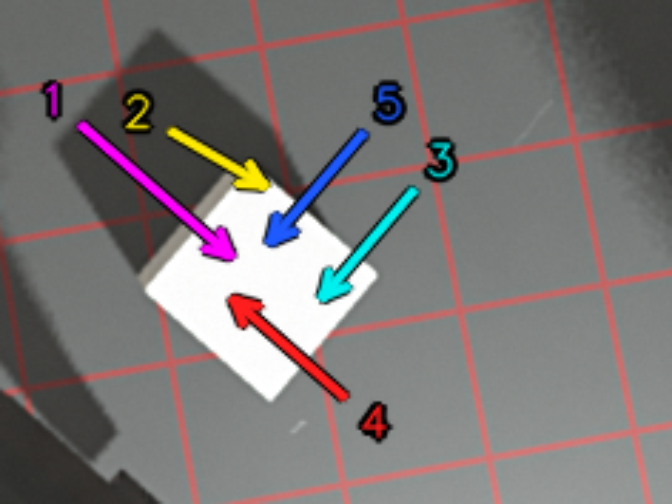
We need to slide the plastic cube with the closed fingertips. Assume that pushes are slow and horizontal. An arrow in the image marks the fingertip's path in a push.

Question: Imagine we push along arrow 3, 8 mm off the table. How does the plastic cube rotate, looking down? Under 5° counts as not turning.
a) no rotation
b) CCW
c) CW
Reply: c
